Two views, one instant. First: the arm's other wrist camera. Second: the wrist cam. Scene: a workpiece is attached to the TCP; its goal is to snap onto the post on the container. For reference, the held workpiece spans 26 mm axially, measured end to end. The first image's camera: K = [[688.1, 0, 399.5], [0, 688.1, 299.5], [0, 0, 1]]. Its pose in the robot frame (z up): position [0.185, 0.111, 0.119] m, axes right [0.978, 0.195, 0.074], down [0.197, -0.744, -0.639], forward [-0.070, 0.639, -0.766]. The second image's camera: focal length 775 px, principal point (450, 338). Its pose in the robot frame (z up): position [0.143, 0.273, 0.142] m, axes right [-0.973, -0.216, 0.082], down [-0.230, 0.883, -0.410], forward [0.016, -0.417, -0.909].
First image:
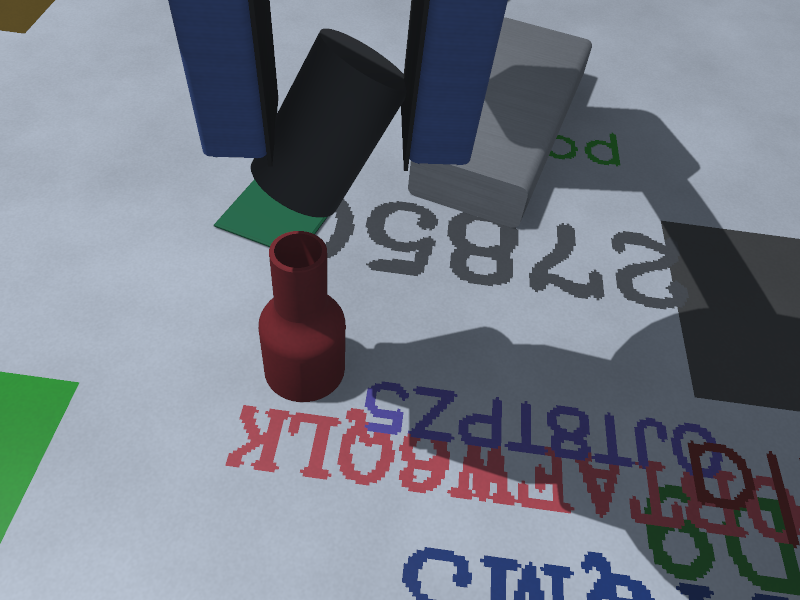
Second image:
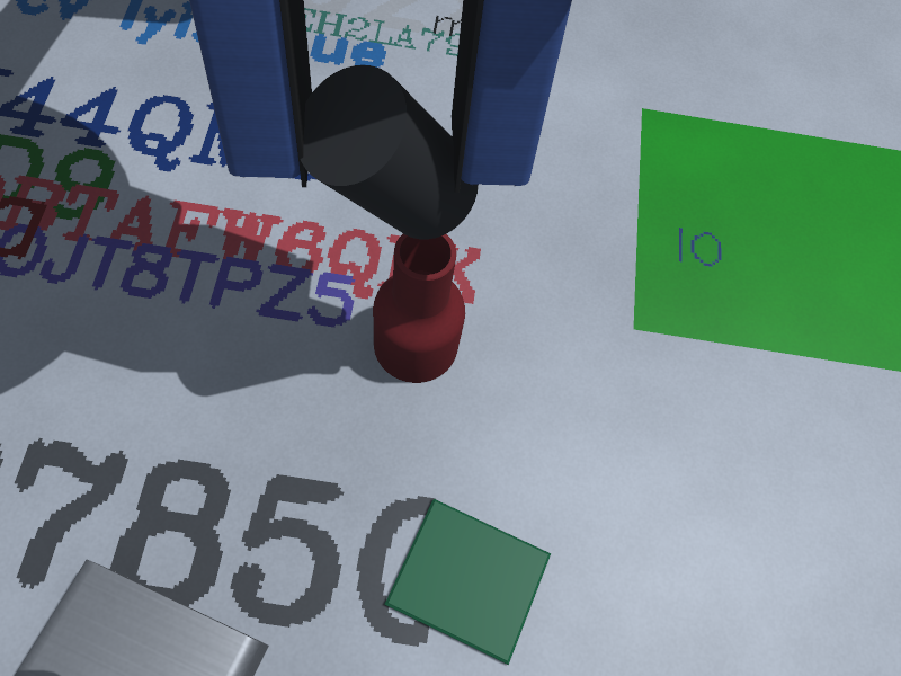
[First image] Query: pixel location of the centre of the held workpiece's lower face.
(294, 187)
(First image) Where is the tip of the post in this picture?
(298, 250)
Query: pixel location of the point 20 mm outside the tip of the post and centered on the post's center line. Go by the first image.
(293, 171)
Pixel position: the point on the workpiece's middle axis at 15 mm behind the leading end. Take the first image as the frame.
(334, 116)
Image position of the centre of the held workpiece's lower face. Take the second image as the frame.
(430, 189)
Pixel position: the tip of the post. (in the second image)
(425, 252)
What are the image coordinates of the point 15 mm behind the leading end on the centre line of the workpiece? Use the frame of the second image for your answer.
(388, 155)
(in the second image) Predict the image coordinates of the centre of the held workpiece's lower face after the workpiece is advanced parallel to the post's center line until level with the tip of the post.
(425, 245)
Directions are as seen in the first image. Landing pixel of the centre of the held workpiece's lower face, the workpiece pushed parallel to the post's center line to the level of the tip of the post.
(297, 255)
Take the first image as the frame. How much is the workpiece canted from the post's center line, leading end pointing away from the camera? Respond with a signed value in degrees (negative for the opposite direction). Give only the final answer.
-12
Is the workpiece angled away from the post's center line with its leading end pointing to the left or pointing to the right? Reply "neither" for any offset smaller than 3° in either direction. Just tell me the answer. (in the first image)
Left
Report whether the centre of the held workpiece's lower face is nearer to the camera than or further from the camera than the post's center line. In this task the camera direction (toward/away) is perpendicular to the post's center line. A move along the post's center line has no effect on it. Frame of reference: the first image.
Nearer
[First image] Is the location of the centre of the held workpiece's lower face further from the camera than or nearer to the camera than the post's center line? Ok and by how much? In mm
Nearer, 1.4 mm
